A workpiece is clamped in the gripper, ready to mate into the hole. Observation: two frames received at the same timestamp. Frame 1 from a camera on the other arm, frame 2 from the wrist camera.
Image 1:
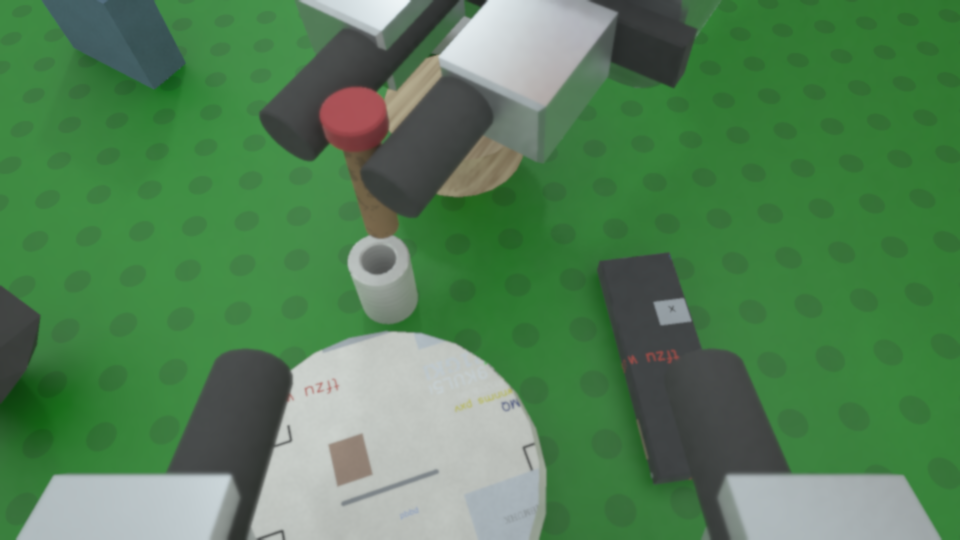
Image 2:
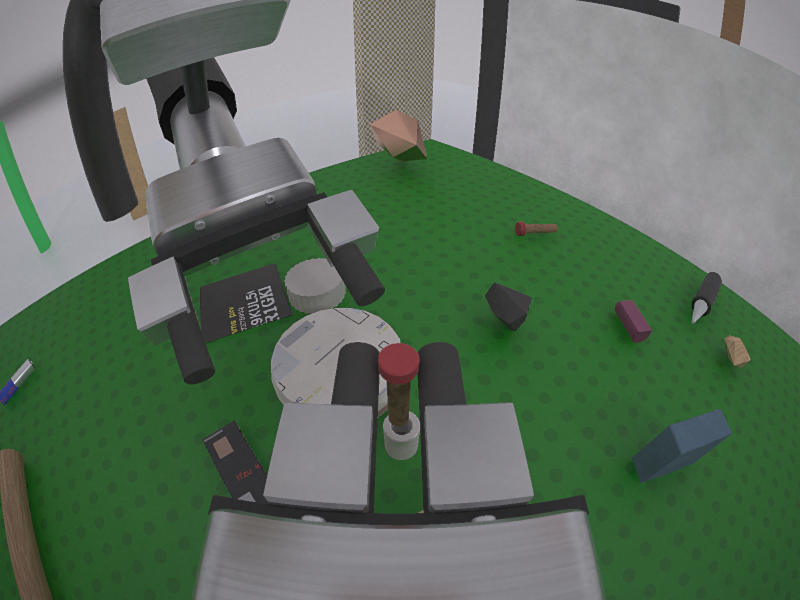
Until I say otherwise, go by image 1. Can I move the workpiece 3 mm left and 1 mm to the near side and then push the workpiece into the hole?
Yes. It's already straight, so go ahead.
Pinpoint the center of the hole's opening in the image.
(378,258)
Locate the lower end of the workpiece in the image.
(382,227)
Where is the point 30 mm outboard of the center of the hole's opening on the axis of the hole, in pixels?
(357,183)
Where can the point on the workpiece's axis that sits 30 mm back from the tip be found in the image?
(360,141)
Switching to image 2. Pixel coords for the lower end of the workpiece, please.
(398,418)
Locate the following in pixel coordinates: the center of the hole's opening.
(401,425)
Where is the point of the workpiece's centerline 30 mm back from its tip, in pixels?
(398,374)
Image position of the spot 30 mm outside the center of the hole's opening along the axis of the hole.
(402,386)
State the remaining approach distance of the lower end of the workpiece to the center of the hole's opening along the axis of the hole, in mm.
11 mm
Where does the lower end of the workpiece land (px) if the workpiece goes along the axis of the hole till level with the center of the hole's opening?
(398,430)
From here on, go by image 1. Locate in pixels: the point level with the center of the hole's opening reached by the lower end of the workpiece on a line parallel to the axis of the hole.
(389,253)
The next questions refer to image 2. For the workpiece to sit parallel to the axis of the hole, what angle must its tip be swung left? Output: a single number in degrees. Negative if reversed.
0
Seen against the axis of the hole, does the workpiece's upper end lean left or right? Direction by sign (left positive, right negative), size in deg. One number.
0
